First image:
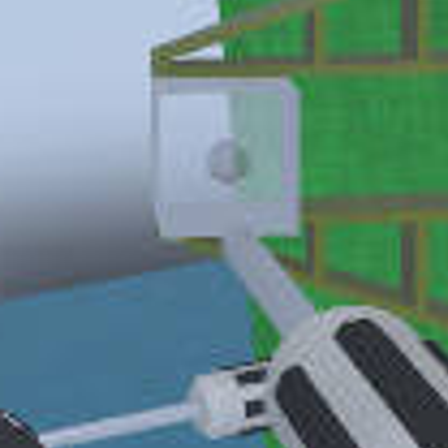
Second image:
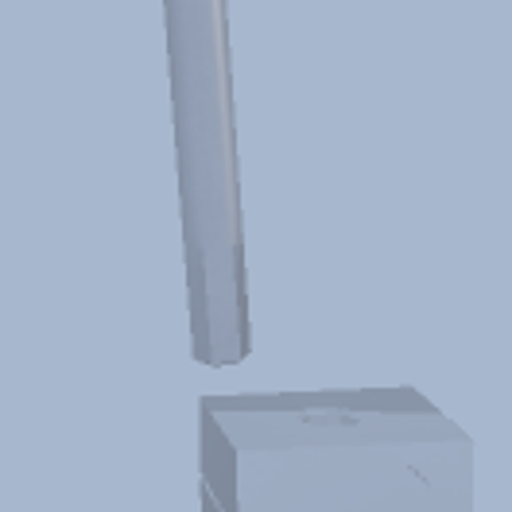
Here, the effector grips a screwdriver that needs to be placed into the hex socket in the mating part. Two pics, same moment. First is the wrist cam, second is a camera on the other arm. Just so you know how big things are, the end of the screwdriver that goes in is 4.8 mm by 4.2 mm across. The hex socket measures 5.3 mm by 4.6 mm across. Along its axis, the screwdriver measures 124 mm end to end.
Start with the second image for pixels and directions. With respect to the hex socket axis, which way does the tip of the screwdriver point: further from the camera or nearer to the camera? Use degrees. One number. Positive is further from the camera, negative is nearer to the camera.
8
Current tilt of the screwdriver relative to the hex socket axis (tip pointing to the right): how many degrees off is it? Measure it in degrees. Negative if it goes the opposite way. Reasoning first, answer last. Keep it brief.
Tip at (222, 357)
20 mm back along its center line: (204, 119)
If it were straight, that would be at (219, 112)
The difference has a component of 14.2 px to the left
At about 12.7 px/mm, that's 14.2 / 12.7 = 1.1 mm
Its back end leans asin(1.1 / 20) = 3° that way, so its tip points to the right
=> 3
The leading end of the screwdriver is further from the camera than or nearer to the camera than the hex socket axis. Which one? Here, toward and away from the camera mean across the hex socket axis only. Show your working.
Tip at (222, 357), hex socket at (329, 417)
Gap along the axis ≈ 5.6 mm
Pushed straight in, it lands at (223, 423)
Its miss has a component of 6.9 px nearer to the camera
Scale that way ≈ 3.1 px/mm
Offset = 6.9 / 3.1 = 2.2 mm
=> nearer
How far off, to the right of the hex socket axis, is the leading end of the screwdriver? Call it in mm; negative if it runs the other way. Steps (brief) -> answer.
Tip at (222, 357), hex socket at (329, 417)
Gap along the axis ≈ 5.6 mm
Pushed straight in, it lands at (223, 423)
Its miss has a component of 106.6 px to the left
Scale that way ≈ 12.25 px/mm
Offset = 106.6 / 12.25 = 8.7 mm
=> -8.7
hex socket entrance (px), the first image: (229, 165)
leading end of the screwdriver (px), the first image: (237, 241)
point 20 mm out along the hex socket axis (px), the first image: (242, 192)
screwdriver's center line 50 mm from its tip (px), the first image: (336, 371)
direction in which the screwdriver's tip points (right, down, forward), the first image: [-0.17, -0.26, 0.95]
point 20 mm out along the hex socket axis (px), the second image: (329, 176)
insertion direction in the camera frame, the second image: [0.03, 0.98, 0.18]
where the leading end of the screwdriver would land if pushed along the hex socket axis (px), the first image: (234, 233)
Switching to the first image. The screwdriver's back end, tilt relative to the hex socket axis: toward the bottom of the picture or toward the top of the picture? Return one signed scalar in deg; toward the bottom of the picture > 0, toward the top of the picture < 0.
5
